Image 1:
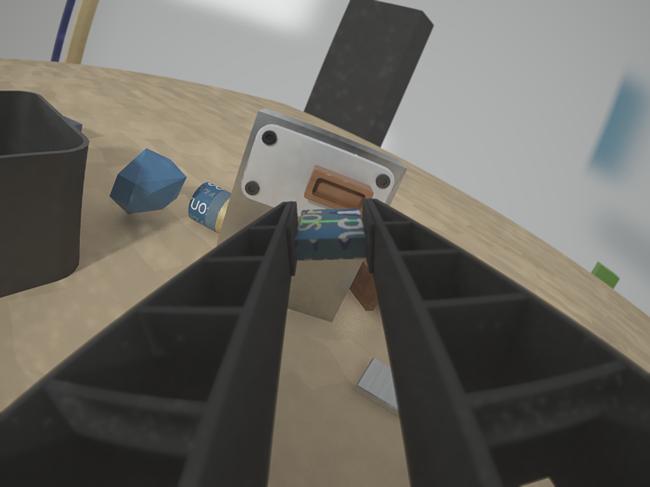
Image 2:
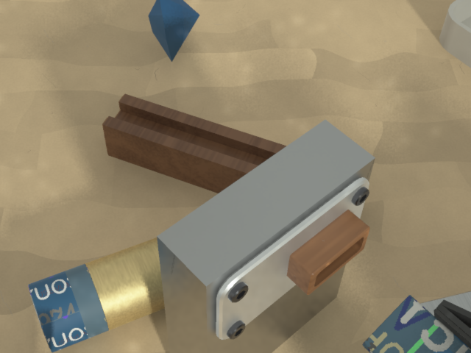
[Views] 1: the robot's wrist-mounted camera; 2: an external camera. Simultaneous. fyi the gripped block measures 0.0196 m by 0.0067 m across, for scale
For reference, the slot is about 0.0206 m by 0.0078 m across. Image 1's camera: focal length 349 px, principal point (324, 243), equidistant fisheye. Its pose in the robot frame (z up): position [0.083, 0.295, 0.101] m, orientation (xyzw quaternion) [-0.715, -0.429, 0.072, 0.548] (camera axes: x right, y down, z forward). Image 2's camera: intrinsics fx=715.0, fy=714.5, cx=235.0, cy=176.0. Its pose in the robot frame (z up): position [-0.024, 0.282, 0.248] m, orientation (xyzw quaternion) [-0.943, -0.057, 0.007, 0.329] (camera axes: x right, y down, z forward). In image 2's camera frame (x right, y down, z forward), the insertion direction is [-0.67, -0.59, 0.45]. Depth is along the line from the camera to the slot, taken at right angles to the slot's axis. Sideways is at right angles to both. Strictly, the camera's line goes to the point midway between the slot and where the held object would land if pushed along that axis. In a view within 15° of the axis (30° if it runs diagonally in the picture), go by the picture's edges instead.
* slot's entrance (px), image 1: (338, 194)
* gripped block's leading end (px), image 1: (330, 218)
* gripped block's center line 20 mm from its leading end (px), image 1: (330, 244)
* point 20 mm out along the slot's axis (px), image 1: (341, 212)
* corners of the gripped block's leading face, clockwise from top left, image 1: (300, 209), (360, 207), (360, 226), (302, 228)
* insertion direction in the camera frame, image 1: [0.00, -0.42, 0.91]
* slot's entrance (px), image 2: (339, 261)
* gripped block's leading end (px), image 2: (386, 321)
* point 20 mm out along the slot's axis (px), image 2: (391, 307)
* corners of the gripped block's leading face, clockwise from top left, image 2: (409, 293), (411, 298), (364, 347), (361, 344)
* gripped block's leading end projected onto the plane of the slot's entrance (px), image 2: (331, 271)
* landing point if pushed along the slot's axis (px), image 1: (329, 198)

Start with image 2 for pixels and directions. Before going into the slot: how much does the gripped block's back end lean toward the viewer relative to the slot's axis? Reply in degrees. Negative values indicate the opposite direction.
-0.8

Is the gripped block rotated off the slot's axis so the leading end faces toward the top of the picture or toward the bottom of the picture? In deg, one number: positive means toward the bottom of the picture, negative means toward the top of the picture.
-1.2

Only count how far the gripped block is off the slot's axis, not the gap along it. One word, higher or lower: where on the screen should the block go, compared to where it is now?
higher

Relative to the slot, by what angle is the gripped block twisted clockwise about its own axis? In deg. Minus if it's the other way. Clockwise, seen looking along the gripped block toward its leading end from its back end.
-23.8

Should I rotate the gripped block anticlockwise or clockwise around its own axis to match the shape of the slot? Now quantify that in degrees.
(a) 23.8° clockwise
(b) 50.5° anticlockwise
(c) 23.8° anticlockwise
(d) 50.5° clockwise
a
